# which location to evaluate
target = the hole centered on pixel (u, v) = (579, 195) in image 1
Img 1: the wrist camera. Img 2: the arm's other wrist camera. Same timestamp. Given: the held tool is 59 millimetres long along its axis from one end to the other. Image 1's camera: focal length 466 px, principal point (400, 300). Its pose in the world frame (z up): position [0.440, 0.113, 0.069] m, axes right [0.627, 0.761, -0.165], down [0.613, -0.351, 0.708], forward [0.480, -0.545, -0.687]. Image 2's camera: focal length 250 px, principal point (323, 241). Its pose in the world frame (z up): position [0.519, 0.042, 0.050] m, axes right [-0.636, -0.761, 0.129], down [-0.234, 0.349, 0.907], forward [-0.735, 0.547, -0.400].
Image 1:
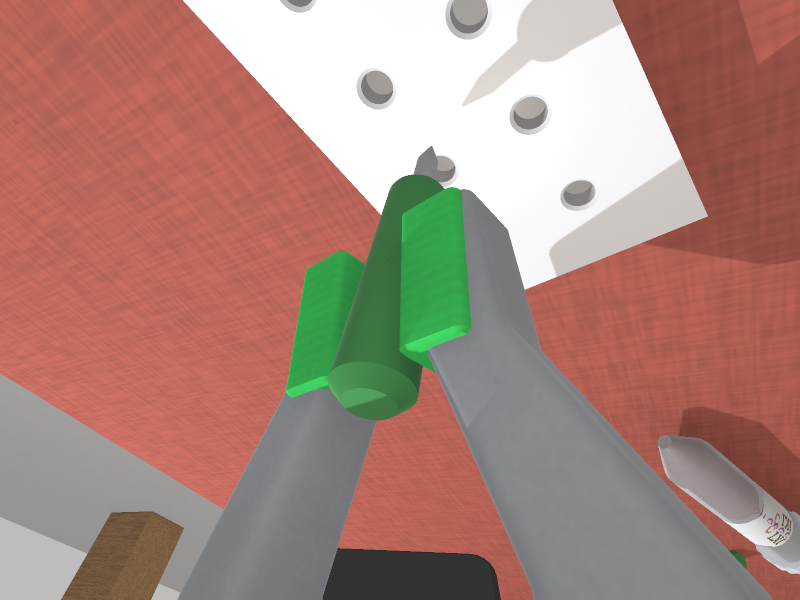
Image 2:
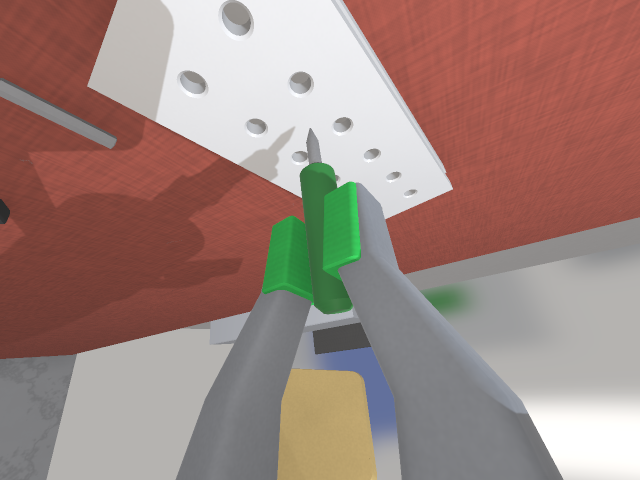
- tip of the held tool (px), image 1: (431, 147)
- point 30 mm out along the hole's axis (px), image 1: (596, 288)
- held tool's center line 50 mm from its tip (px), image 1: (384, 340)
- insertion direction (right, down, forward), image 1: [0.17, -0.71, 0.69]
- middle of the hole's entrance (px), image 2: (192, 85)
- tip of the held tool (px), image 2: (310, 128)
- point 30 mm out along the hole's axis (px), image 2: (183, 166)
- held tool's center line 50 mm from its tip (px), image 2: (331, 273)
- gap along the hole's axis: 7.8 mm
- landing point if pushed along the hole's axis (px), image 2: (307, 112)
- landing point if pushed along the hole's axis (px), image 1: (435, 129)
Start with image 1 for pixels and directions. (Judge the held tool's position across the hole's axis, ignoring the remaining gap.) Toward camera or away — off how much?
17.7 mm toward the camera.
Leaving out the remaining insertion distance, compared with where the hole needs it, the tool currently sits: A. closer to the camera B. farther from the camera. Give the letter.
A
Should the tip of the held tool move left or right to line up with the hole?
right
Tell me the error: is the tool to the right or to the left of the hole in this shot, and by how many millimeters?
To the left, 30.5 millimeters
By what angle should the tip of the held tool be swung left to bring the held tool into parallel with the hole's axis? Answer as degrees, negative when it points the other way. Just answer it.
-0.1
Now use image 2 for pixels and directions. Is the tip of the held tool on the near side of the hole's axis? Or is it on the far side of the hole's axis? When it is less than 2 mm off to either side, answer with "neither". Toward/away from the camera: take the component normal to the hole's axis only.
far side
